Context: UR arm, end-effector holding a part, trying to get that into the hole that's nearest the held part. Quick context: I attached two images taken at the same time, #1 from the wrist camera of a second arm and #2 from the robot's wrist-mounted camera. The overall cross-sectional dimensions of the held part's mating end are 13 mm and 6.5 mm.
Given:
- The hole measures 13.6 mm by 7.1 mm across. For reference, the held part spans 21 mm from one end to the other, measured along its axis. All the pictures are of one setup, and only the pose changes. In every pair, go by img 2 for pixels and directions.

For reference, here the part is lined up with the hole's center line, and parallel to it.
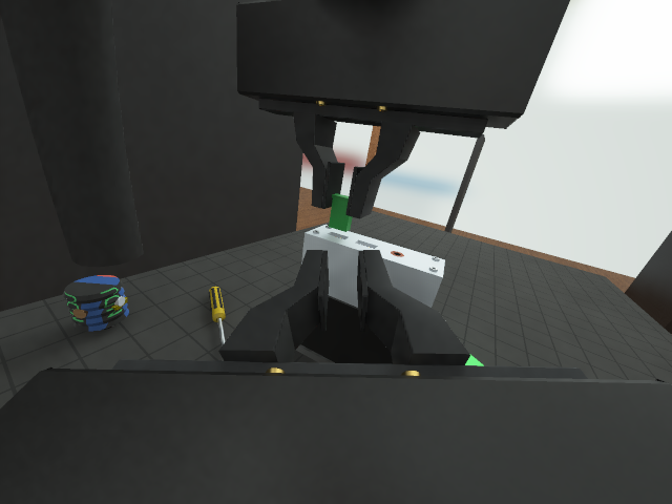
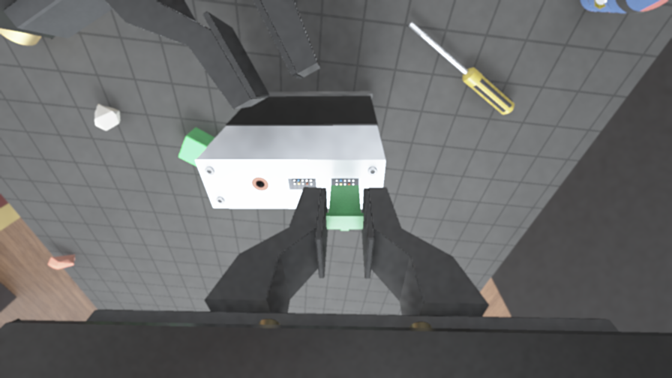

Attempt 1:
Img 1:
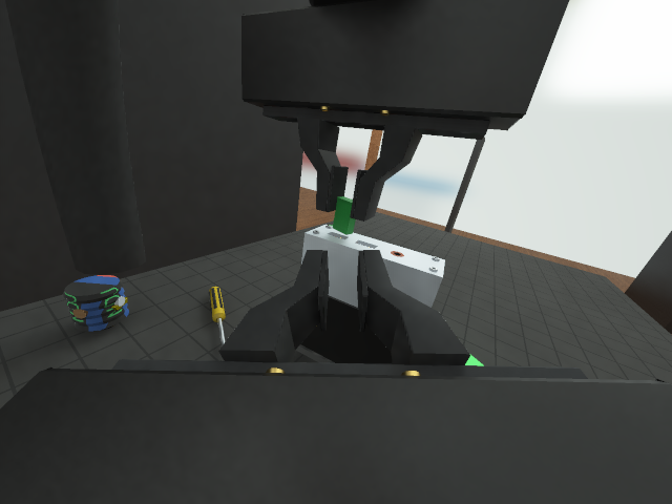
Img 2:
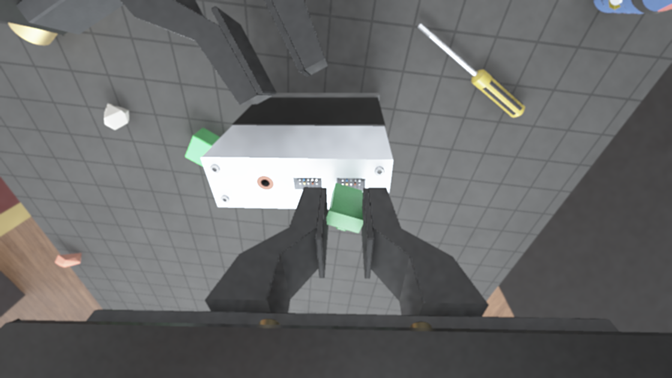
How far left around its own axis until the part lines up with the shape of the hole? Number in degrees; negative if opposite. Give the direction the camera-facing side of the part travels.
+17

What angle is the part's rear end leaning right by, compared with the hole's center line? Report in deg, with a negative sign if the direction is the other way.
-2

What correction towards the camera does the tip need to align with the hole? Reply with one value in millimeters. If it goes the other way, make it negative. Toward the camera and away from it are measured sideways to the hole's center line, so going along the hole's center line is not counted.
+1.8

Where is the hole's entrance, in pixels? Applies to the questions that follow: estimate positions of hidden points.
(351, 184)

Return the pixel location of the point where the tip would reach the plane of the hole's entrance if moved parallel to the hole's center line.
(347, 187)

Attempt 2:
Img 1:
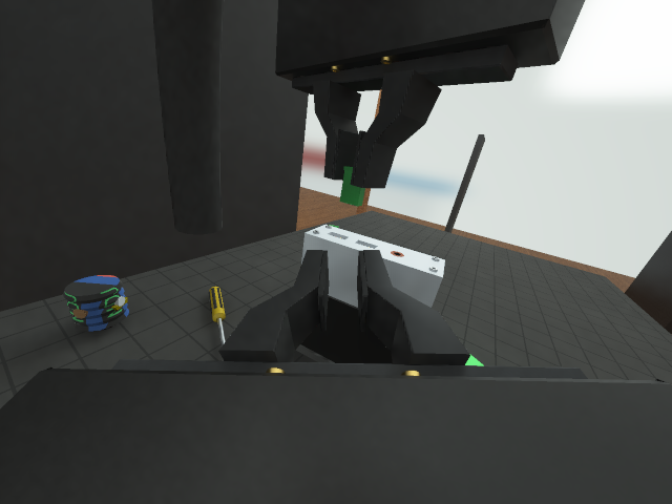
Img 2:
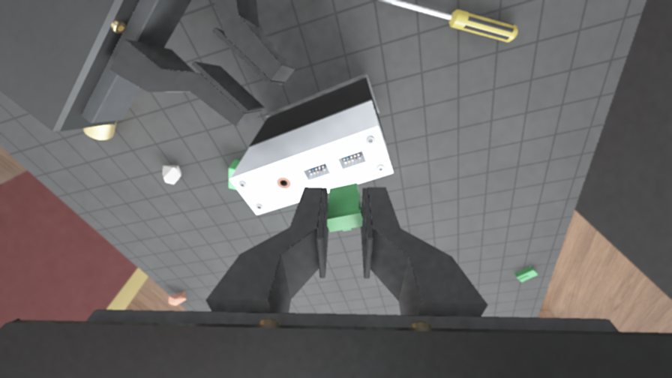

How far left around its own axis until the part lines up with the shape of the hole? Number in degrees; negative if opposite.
+6

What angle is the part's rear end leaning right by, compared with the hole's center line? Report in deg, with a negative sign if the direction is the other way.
0

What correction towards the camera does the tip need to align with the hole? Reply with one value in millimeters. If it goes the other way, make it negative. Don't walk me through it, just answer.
+2.8

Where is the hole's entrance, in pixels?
(352, 160)

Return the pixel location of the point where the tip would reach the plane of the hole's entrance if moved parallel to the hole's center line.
(345, 165)

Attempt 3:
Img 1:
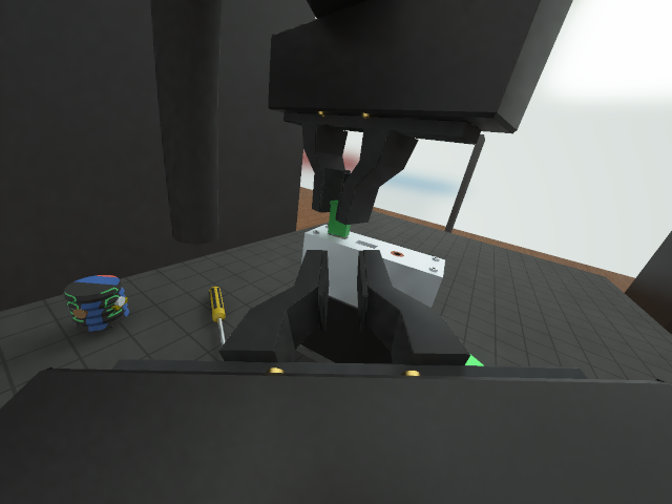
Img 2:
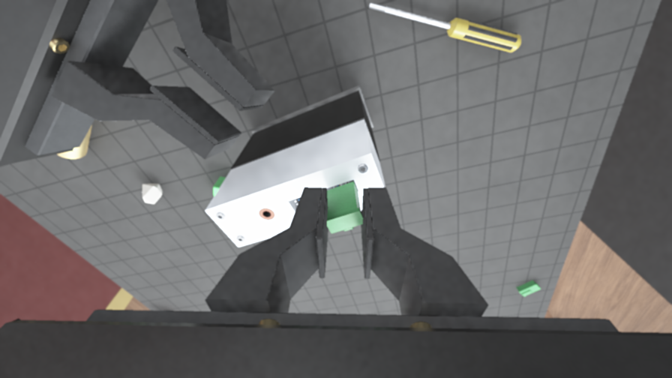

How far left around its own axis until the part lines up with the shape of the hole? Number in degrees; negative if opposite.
0

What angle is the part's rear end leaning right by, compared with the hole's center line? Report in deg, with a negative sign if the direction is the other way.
+2

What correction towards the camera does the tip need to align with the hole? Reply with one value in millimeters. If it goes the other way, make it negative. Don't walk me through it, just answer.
-0.1

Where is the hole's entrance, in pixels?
(342, 189)

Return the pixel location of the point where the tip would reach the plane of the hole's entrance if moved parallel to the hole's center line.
(342, 189)

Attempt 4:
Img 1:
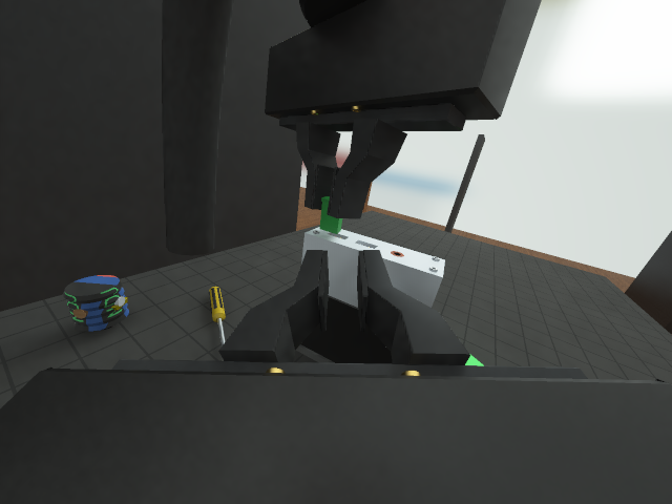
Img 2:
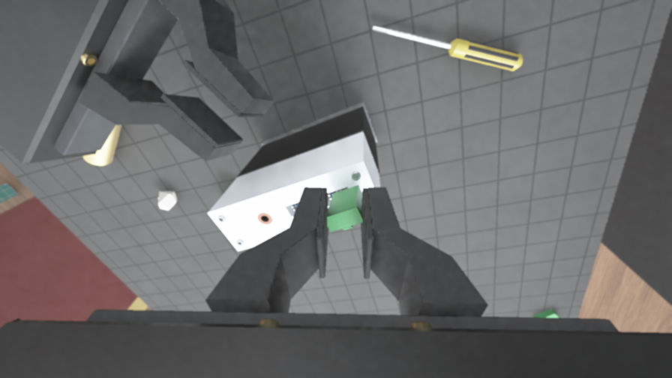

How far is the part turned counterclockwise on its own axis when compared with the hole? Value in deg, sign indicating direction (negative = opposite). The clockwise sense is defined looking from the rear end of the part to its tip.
+3

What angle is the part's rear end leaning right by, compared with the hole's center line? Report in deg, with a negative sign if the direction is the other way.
-4

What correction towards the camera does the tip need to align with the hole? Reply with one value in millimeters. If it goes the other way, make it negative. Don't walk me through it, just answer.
-3.3

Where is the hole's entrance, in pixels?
(337, 196)

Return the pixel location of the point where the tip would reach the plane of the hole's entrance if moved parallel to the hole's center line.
(348, 192)

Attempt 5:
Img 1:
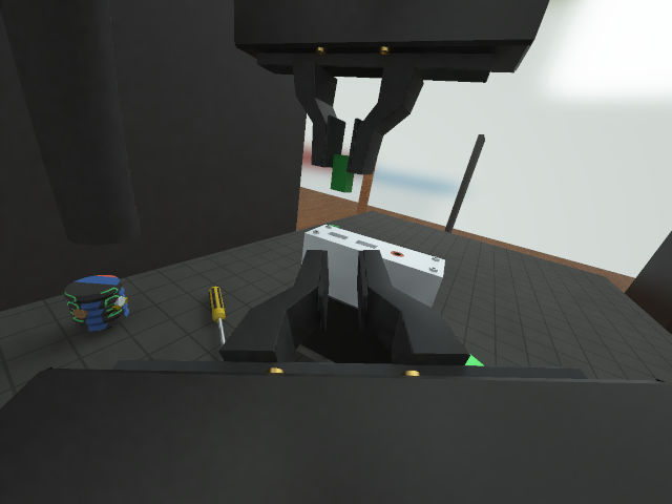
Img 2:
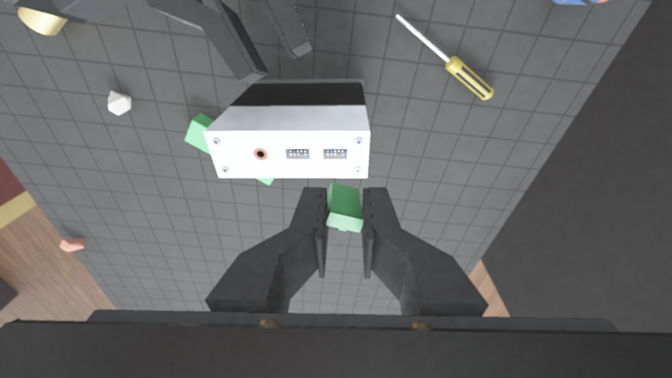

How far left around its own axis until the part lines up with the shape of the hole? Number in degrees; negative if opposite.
+19

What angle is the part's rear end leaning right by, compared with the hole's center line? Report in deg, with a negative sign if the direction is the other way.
+3

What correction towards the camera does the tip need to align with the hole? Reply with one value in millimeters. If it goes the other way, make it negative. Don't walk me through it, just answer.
+3.1

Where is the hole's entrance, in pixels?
(335, 154)

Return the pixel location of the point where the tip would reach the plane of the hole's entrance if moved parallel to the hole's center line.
(343, 159)
